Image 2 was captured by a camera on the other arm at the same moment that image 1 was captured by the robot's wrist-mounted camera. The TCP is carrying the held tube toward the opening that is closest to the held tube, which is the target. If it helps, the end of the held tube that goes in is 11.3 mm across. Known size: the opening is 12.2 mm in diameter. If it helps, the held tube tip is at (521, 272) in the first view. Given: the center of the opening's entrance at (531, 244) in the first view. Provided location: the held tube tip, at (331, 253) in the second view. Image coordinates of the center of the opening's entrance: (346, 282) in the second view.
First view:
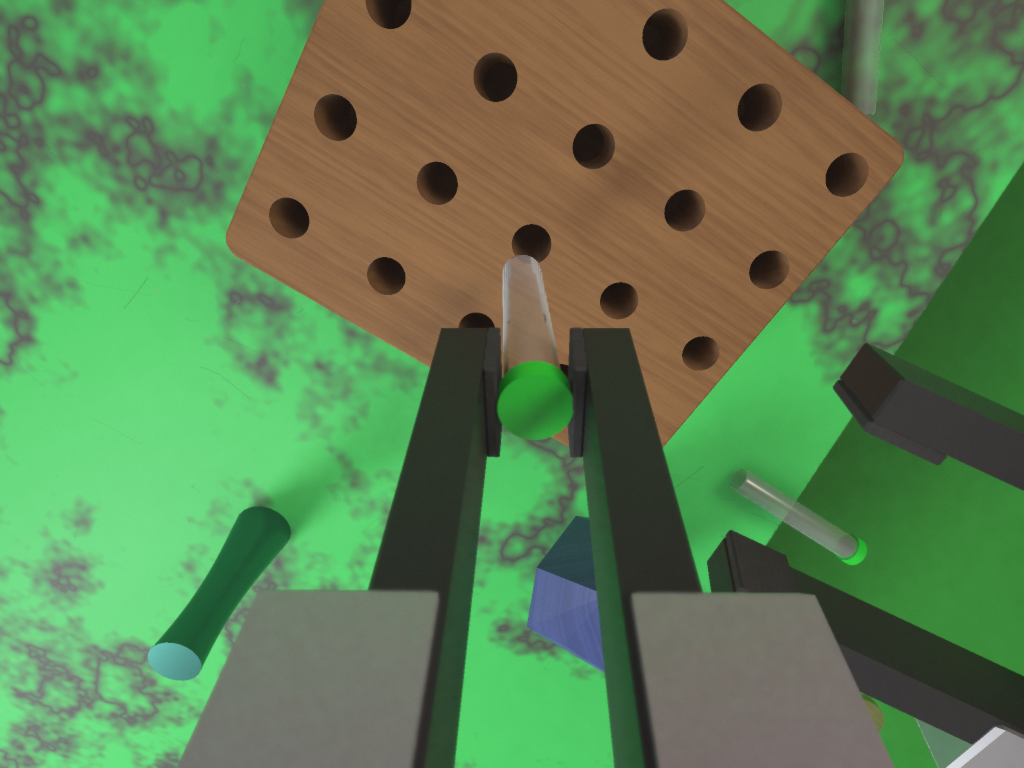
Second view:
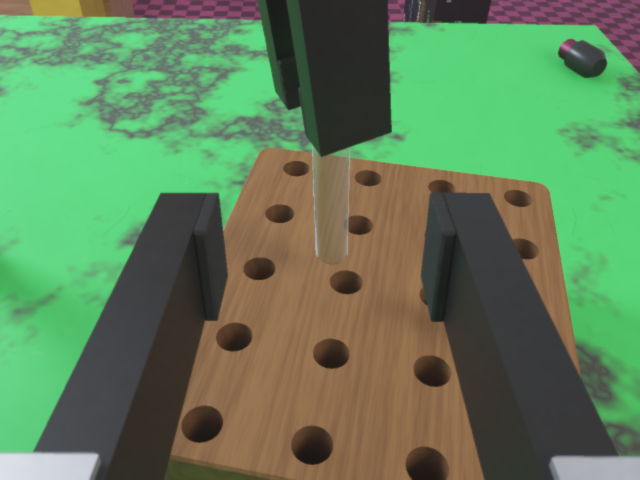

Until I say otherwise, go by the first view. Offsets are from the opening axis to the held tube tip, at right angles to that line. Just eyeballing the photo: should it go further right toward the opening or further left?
It should go further right.
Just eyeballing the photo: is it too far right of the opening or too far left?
It's too far left.
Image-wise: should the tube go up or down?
Up
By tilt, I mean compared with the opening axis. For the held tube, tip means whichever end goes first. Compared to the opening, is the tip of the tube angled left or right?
Left.
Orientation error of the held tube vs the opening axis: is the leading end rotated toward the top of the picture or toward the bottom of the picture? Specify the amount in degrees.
Up, 5°
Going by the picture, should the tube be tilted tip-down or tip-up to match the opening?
tip-down
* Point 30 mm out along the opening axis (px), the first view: (530, 267)
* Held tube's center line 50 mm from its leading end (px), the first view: (529, 346)
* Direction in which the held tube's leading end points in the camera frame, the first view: [-0.04, -0.48, 0.88]
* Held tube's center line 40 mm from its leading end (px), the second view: (331, 166)
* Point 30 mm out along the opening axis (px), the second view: (351, 220)
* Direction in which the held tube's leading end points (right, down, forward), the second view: [0.03, 0.68, 0.74]
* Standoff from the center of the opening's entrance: 14.1 mm
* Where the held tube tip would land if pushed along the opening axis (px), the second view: (330, 280)
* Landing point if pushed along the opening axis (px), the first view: (523, 262)
